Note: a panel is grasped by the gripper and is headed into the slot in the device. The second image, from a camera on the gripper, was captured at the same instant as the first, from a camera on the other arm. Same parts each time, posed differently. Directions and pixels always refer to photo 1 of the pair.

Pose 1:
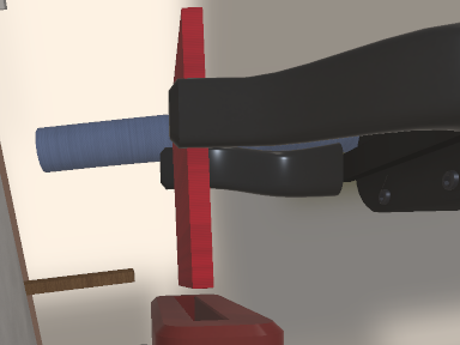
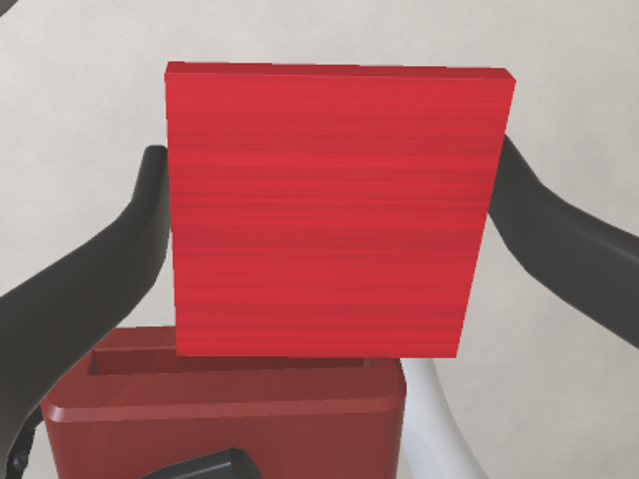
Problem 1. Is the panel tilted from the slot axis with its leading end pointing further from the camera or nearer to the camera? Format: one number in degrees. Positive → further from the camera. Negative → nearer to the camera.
-2
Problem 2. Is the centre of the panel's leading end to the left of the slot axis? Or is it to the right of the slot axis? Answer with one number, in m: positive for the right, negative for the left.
0.000
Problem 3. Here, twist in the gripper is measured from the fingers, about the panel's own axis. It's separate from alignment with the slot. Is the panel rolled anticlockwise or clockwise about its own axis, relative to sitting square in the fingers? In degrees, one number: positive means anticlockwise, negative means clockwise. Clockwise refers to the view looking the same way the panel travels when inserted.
-1
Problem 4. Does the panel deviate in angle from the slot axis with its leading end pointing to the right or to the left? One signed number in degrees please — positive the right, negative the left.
1

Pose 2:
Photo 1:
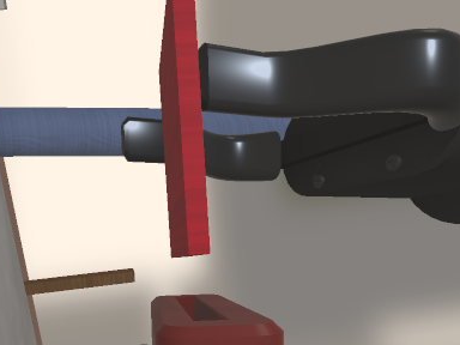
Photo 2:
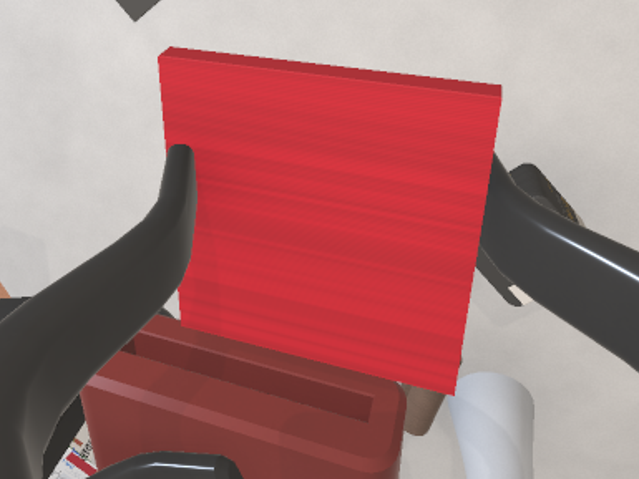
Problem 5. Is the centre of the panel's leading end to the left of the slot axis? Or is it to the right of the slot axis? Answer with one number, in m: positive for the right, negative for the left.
-0.002
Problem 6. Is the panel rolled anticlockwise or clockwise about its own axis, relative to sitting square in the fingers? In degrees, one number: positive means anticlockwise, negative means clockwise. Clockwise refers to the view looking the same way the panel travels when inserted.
-20
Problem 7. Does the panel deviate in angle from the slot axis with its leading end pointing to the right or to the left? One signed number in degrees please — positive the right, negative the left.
2

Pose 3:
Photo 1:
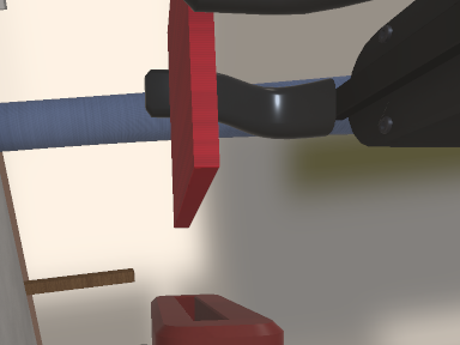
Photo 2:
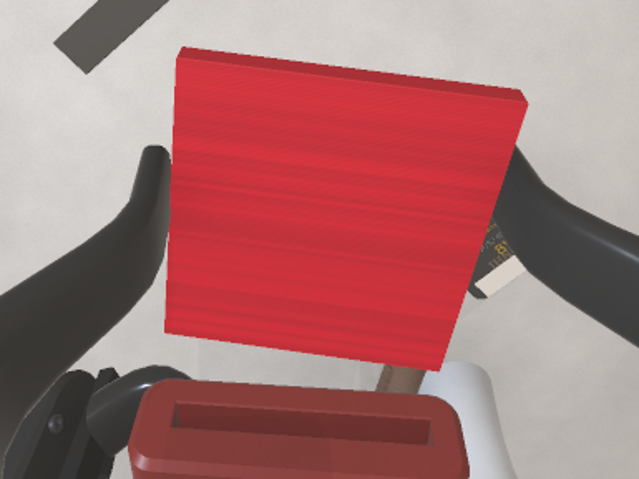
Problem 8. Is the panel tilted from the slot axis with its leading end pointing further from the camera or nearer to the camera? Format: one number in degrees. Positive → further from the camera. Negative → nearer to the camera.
-7
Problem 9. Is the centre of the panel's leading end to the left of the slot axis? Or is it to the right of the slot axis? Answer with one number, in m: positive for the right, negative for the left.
0.000
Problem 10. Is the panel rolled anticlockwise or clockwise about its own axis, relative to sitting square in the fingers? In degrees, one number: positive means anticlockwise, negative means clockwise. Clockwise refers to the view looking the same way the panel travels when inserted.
-6
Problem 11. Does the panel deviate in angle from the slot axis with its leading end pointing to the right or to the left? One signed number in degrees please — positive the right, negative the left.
1

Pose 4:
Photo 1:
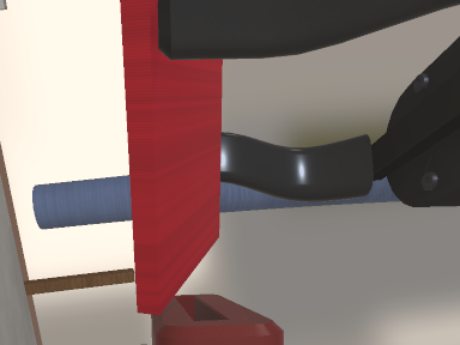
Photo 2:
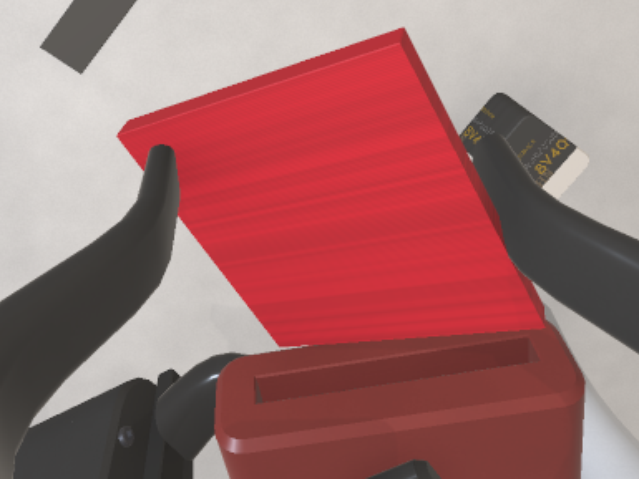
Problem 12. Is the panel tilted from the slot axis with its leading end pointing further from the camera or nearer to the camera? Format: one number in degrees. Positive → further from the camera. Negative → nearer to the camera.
19
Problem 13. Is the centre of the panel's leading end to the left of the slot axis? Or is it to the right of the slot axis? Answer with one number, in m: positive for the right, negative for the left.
-0.002
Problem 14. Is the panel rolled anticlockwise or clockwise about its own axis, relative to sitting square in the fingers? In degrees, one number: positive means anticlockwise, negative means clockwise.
-21
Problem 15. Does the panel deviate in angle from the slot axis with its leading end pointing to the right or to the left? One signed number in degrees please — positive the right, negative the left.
-1

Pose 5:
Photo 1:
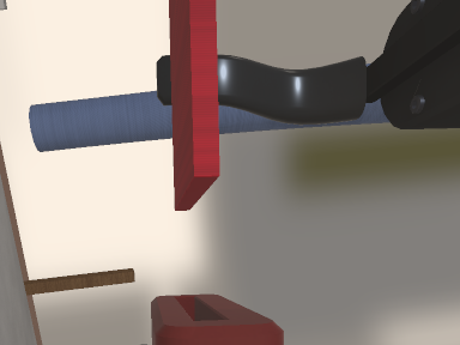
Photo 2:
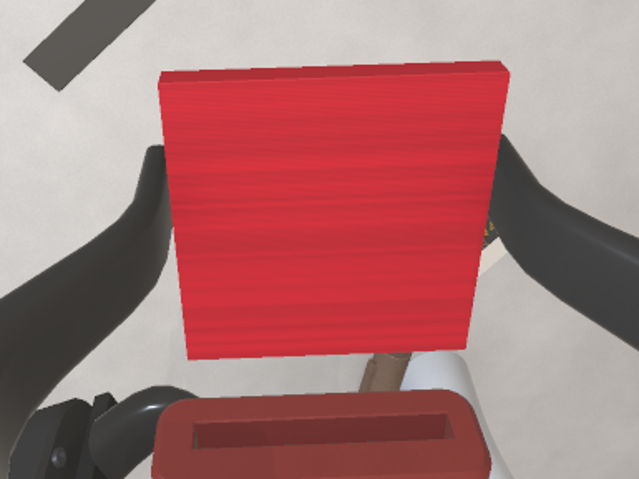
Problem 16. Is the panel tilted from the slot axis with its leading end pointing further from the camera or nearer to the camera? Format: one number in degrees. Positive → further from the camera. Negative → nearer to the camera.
0
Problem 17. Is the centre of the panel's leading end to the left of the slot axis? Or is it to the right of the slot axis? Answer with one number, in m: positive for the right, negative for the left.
0.000
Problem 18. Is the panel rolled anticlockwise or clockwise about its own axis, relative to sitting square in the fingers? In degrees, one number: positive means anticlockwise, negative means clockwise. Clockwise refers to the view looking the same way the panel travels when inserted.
0
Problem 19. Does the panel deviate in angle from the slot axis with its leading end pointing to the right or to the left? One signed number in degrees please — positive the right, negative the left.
0
